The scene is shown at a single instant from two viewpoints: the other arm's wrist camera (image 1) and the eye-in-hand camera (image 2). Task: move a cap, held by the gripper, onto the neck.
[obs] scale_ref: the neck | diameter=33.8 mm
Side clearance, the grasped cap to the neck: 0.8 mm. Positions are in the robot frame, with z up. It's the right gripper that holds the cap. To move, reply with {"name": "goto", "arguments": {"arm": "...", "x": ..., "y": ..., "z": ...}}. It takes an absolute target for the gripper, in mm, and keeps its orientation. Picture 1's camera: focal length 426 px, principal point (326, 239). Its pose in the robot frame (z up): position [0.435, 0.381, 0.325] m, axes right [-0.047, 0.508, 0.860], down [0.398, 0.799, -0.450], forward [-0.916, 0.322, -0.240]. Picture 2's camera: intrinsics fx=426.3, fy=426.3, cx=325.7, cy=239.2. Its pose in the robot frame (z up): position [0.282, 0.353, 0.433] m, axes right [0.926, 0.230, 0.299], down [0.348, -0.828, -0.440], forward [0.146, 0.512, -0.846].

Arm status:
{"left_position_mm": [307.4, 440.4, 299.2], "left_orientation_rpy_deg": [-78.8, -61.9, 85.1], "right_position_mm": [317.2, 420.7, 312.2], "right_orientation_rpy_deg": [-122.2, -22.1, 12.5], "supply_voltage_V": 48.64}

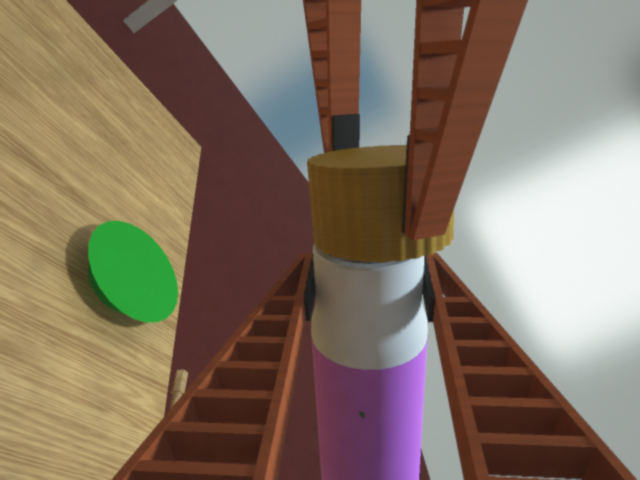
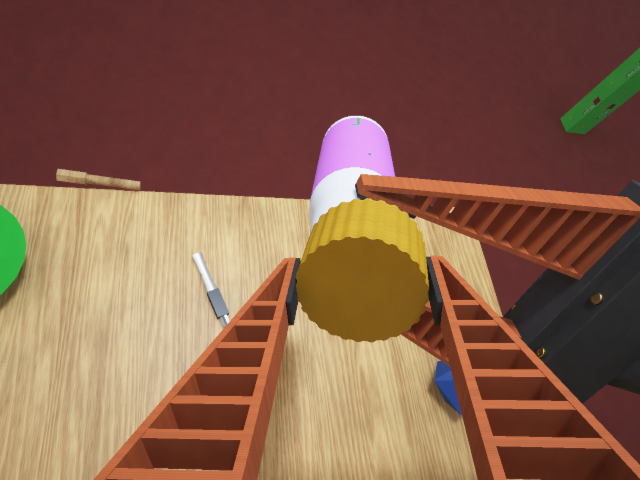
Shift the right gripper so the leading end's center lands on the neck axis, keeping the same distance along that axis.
{"name": "goto", "arguments": {"arm": "right", "x": 314.5, "y": 418.8, "z": 308.6}}
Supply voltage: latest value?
48.64 V
